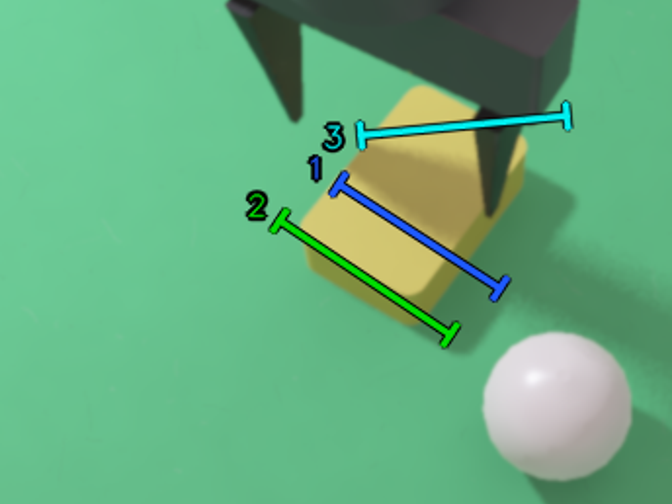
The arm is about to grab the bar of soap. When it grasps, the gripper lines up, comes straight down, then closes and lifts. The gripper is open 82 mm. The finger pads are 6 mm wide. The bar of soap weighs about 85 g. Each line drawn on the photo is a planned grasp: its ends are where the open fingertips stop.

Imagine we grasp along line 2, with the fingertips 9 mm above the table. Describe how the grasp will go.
It's held firmly, and lifts cleanly.
